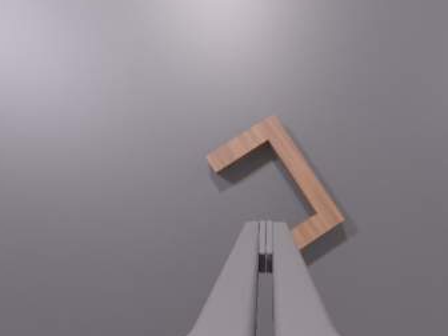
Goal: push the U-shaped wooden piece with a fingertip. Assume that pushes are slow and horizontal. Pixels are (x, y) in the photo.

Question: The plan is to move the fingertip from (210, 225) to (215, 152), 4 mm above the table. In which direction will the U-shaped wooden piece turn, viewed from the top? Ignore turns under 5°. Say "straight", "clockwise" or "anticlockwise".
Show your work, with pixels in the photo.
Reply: In the photo, it goes mostly up.
The center of mass is at (283, 182).
The push's line passes left of the center of mass.
Pushing up, left of the center of mass, turns it clockwise.
Answer: clockwise
